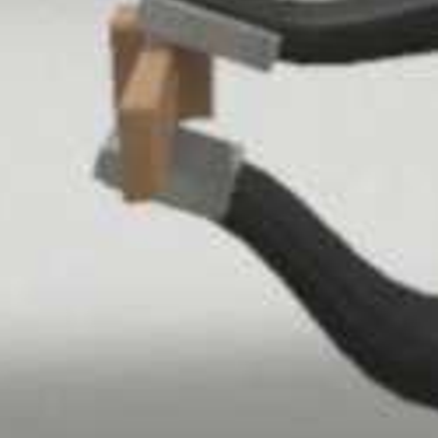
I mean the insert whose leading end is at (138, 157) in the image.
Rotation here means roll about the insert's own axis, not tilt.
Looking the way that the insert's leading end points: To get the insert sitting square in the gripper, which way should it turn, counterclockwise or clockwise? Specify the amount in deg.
19° counterclockwise

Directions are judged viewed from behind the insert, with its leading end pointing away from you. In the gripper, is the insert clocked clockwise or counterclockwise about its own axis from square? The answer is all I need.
Clockwise
